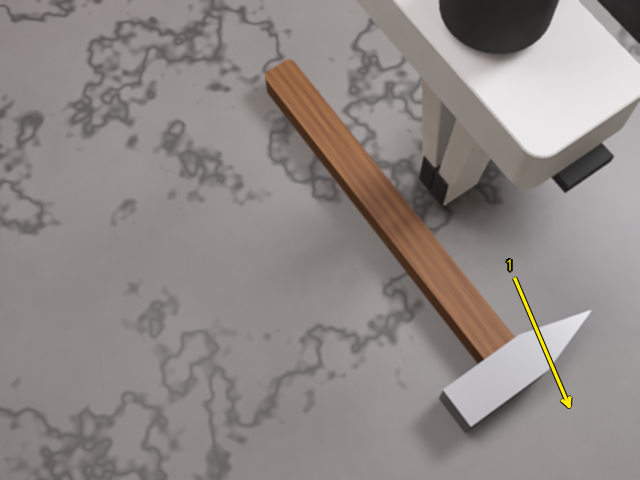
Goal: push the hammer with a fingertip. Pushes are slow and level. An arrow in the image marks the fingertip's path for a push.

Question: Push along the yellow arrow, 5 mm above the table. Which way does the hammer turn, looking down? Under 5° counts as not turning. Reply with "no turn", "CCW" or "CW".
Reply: CW

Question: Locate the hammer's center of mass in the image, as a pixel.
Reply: [489, 348]
